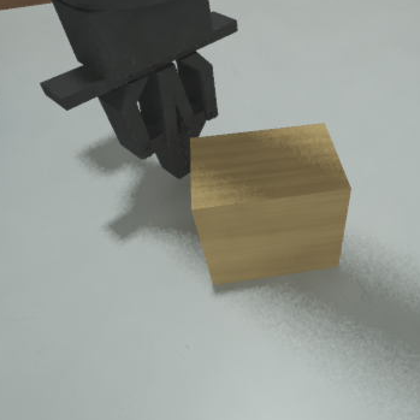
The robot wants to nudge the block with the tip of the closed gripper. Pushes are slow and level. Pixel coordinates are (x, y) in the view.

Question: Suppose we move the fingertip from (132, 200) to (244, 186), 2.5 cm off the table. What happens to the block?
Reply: It slides, and turns clockwise by about 50° (seen from above).
